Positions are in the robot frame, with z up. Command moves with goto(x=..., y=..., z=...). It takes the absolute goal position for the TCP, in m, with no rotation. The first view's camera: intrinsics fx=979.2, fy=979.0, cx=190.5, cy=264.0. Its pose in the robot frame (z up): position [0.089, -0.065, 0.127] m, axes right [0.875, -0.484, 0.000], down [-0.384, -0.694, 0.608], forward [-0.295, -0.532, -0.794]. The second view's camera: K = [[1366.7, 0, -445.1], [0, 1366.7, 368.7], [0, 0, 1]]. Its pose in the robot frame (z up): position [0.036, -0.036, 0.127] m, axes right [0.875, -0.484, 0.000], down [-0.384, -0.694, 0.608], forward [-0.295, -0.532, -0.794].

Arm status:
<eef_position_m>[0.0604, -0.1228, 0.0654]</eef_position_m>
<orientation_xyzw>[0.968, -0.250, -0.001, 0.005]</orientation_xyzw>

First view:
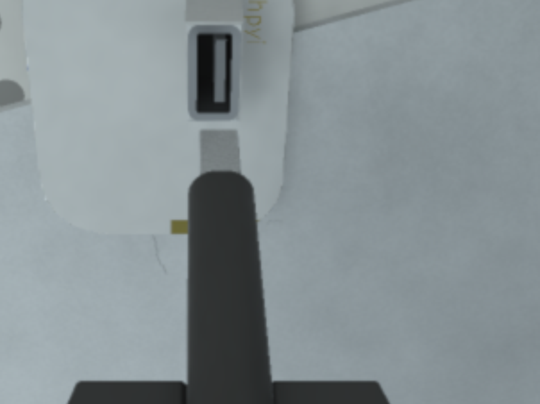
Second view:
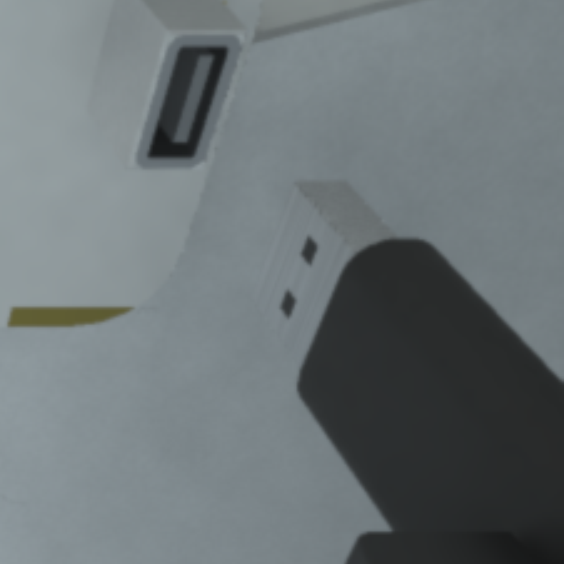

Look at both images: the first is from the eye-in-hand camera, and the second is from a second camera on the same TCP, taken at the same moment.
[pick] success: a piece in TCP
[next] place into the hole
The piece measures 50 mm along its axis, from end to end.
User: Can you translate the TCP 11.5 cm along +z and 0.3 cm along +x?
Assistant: goto(x=0.0634, y=-0.1228, z=0.1804)
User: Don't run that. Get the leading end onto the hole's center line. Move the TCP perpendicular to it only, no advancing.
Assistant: goto(x=0.0605, y=-0.1227, z=0.0654)
